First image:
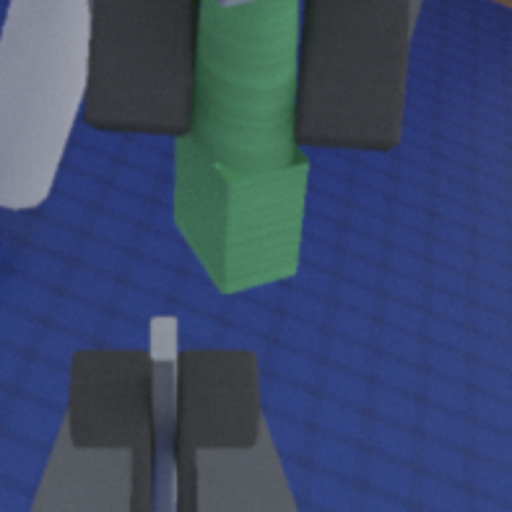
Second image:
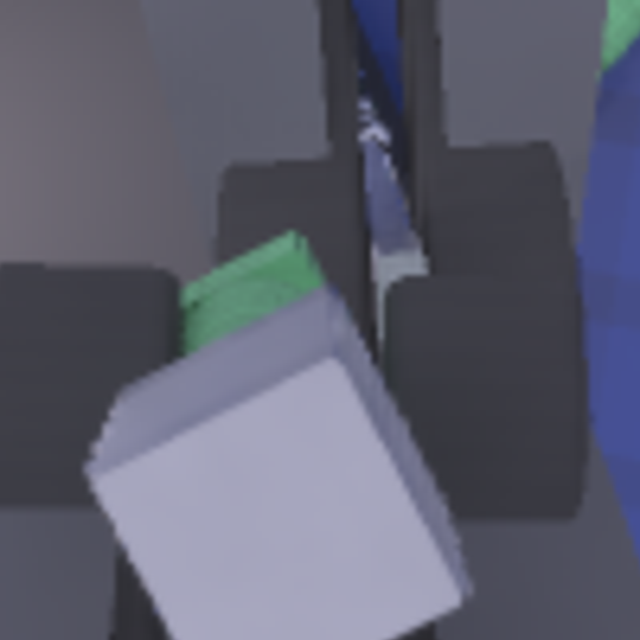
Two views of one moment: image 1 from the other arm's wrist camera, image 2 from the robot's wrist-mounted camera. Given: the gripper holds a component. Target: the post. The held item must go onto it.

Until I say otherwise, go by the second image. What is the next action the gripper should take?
Tilt the component's back end 4 degrees down in the image, pivoting on its leading end. Turn it 23 degrees clockwise, as seen from its back end. Shift the component 6.8 mm right and 0.9 mm up in the image. Then guide it straight on.

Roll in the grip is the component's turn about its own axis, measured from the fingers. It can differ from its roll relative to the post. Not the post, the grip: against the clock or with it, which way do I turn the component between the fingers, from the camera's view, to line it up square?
with

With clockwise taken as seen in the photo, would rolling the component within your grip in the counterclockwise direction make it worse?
Yes
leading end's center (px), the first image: (233, 247)
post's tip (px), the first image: (164, 338)
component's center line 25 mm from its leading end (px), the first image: (247, 29)
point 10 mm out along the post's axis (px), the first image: (164, 263)
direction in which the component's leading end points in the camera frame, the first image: [-0.01, 0.69, 0.72]
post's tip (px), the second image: (405, 314)
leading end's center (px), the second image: (282, 368)
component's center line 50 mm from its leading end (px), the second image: (279, 514)
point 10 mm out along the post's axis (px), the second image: (414, 345)
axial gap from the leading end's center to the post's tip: 11.7 mm
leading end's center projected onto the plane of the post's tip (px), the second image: (279, 331)
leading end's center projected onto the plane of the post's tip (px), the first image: (230, 335)
